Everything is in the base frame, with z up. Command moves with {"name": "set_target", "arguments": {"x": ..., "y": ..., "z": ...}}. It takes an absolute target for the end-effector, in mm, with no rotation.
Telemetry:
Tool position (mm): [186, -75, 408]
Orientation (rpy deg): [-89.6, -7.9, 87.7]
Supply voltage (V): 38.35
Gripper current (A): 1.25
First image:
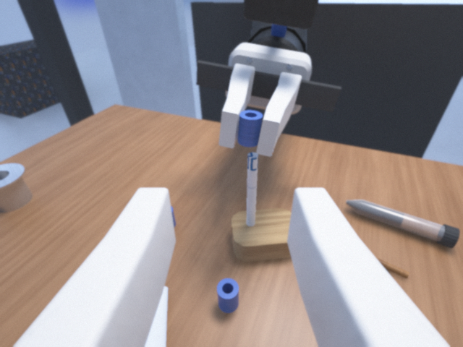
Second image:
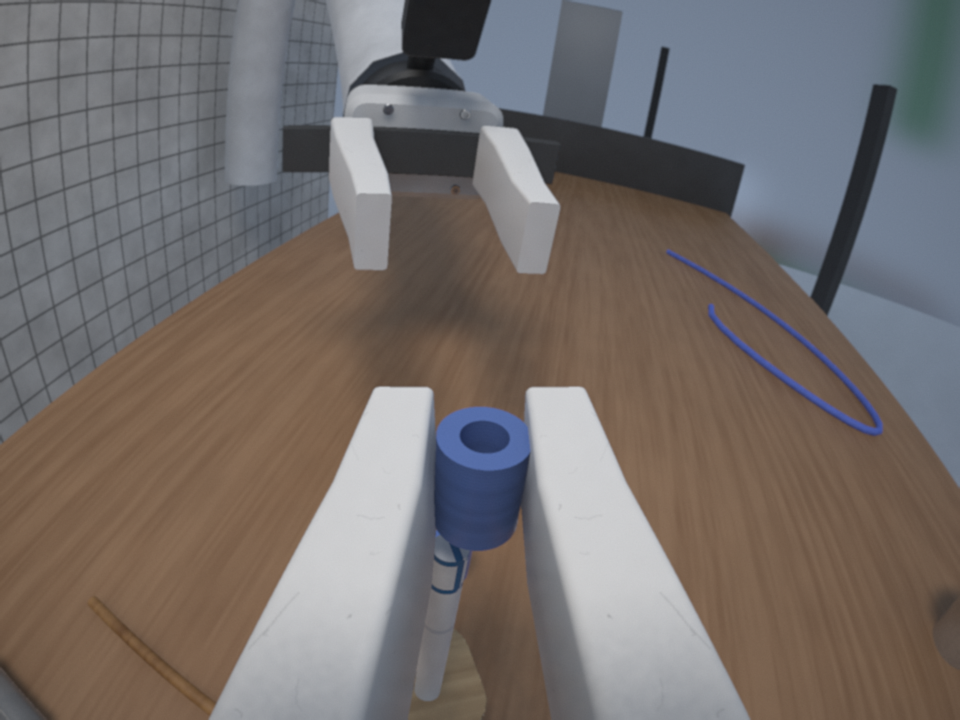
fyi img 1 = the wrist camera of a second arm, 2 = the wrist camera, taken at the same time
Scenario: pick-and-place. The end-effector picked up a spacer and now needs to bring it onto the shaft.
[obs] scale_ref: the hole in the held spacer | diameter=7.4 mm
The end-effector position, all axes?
[186, -75, 408]
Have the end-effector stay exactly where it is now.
{"name": "set_target", "arguments": {"x": 186, "y": -75, "z": 408}}
